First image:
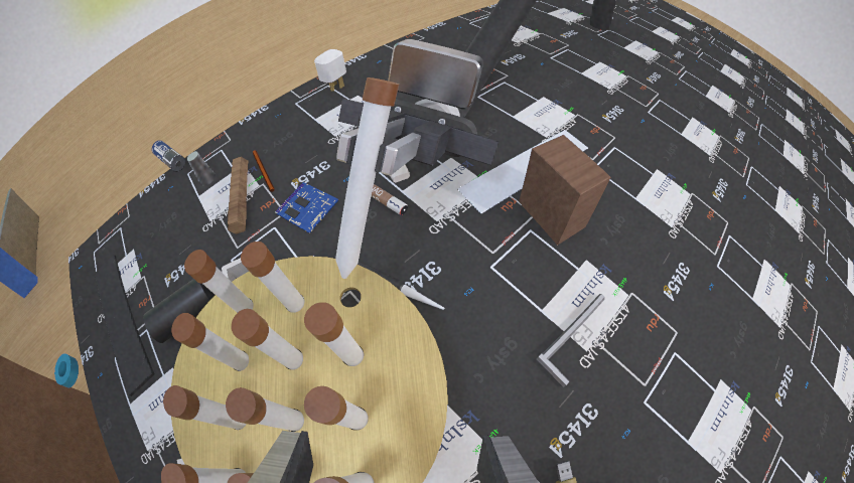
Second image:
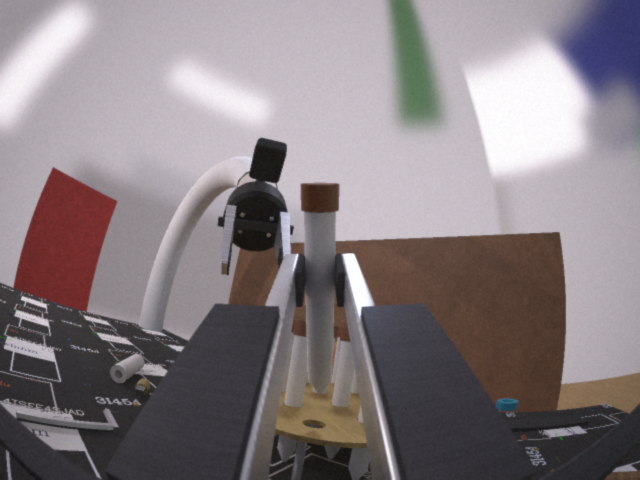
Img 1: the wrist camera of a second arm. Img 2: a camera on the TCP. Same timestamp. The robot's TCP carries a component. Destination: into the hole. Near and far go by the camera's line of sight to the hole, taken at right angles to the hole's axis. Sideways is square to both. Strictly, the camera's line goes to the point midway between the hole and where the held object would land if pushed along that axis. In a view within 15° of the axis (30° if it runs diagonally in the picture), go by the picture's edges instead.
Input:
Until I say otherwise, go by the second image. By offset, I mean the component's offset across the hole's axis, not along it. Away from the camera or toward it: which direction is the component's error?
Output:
Toward the camera.
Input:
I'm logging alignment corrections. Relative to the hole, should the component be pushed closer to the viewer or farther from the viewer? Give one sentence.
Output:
It should be pushed farther from the viewer.
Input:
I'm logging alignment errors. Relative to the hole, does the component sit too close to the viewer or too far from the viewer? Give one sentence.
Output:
It sits too close to the viewer.
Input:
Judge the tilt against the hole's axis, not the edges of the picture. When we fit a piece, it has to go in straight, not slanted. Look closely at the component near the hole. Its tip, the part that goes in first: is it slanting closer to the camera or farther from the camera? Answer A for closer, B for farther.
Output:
B
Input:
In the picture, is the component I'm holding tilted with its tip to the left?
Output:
No
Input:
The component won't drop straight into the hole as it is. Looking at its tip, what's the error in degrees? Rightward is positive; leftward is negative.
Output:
+6°
